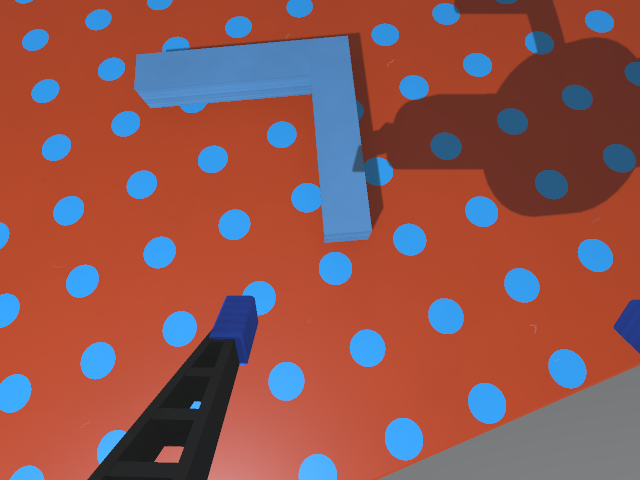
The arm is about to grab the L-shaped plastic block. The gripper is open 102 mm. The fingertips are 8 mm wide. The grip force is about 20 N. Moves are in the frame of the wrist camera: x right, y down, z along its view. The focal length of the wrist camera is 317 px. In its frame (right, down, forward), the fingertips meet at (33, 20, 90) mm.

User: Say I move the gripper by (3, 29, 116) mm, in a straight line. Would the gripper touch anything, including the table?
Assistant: Yes

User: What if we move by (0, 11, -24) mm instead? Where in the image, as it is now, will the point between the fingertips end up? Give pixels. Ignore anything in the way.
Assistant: (476, 389)

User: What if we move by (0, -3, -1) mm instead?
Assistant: (437, 300)
